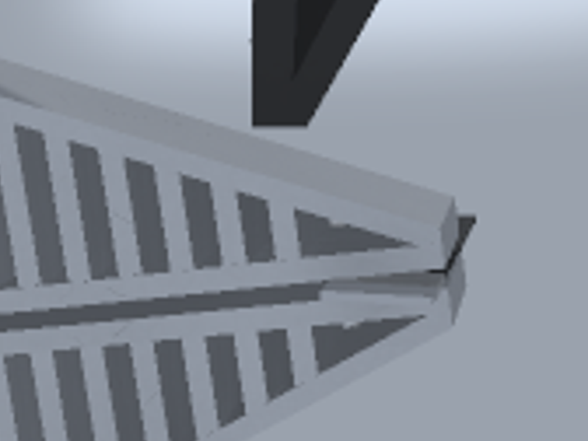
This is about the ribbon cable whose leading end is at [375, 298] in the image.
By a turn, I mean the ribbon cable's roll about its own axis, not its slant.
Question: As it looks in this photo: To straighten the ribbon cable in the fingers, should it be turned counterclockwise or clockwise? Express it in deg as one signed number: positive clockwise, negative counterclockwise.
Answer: -8

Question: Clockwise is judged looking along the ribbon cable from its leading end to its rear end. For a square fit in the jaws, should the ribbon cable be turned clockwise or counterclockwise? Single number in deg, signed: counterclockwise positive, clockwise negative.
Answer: +8

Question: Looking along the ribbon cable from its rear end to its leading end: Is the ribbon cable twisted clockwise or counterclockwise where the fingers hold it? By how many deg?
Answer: Counterclockwise, 8 degrees

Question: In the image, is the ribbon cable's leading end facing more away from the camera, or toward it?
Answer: Toward

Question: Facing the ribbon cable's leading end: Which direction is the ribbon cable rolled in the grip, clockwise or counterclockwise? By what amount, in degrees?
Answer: Clockwise, 8 degrees
